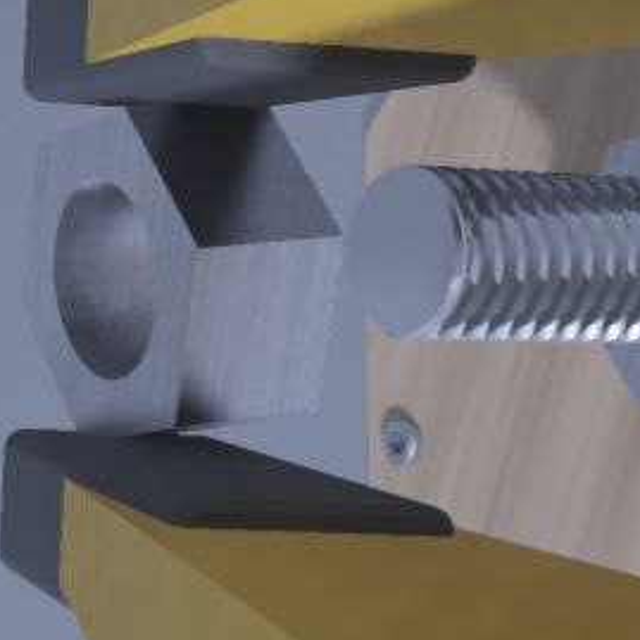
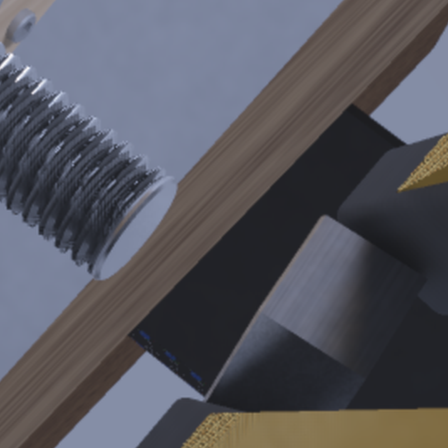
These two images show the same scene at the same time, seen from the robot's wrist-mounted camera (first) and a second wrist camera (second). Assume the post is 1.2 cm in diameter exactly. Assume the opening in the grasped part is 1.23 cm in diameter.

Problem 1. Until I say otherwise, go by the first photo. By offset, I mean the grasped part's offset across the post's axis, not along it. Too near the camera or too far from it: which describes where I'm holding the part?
Too near the camera.

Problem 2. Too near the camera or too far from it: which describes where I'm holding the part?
Too near the camera.

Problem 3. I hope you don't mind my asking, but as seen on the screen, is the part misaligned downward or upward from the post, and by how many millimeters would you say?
Downward, 1.3 mm

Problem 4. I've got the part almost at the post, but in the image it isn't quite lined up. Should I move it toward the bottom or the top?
top

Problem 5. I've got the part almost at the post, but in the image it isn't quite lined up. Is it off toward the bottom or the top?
bottom

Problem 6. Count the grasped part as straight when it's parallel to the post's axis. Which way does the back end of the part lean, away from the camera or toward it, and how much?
Away from the camera, 3 degrees.

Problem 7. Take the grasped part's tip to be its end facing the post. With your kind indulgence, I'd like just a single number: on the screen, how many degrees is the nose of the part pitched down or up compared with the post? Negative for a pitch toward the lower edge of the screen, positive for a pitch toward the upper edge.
+6°

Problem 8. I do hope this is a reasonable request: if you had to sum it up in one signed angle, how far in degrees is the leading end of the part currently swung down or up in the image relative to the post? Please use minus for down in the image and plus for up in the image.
+6°

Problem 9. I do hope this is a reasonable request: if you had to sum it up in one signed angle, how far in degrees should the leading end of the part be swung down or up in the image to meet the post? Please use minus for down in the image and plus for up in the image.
-6°
